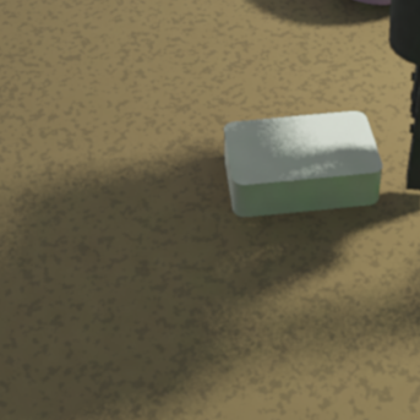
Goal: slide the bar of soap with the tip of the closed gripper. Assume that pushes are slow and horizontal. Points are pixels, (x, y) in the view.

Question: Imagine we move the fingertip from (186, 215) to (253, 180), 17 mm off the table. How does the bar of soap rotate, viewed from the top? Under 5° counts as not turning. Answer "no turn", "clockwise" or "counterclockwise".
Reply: no turn
